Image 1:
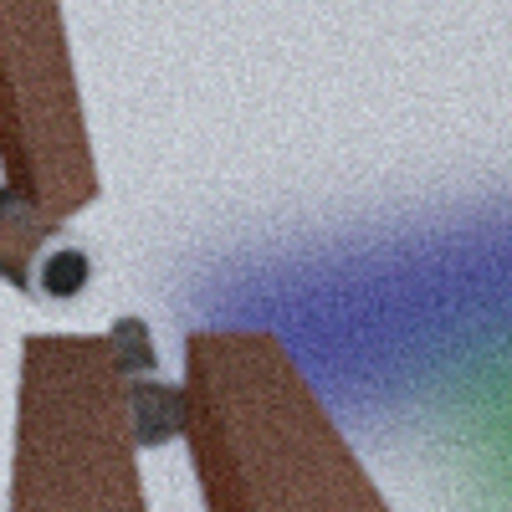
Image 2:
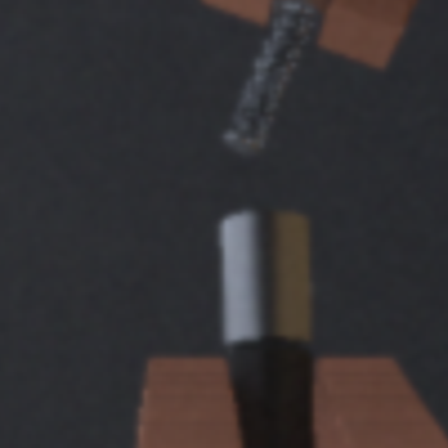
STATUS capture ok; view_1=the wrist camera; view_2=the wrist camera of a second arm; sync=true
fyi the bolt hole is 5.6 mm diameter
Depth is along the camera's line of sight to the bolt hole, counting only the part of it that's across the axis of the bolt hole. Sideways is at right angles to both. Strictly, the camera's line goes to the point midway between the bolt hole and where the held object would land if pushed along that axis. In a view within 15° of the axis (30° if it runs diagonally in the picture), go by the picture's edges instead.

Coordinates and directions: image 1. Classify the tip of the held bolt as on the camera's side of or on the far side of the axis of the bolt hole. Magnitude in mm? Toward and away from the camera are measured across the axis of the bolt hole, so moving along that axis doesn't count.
3.6 mm to the far side
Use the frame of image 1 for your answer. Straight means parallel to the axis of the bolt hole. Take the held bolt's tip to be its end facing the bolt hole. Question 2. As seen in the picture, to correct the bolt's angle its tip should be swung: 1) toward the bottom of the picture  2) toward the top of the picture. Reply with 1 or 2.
1
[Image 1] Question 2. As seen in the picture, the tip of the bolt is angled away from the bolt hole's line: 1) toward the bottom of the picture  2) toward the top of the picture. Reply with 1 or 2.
2
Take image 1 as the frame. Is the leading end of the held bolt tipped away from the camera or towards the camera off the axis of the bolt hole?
Away
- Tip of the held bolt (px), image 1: [128, 331]
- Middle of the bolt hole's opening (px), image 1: [66, 273]
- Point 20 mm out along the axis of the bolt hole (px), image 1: [167, 341]
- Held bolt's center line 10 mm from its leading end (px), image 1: [139, 374]
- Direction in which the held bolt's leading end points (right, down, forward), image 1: [-0.01, -0.36, 0.93]
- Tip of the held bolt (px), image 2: [241, 146]
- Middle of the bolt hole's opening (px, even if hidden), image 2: [265, 223]
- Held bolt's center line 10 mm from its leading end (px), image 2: [276, 63]
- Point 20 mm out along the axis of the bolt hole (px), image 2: [261, 36]
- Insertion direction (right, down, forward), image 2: [0.00, 0.98, -0.20]
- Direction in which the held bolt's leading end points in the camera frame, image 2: [-0.39, 0.90, -0.19]
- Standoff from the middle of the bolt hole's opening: 9.2 mm
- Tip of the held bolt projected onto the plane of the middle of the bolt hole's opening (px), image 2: [242, 232]
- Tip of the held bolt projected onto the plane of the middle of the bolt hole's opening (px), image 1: [84, 301]
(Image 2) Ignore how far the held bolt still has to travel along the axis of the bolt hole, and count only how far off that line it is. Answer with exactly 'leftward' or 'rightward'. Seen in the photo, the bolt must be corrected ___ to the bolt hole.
rightward
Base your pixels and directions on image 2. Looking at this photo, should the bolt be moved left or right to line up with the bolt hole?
It should be moved right.
